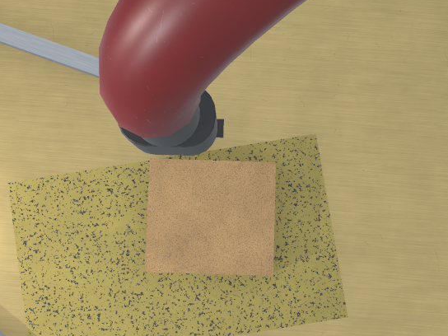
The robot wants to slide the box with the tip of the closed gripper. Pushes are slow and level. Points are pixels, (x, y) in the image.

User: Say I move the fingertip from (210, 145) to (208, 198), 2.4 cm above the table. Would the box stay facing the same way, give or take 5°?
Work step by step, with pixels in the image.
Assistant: In the image, it goes mostly down.
The center of mass is at (211, 217).
The push's line passes through the center of mass.
Pushing down, through the center of mass, slides it with almost no turn.
Answer: Yes.
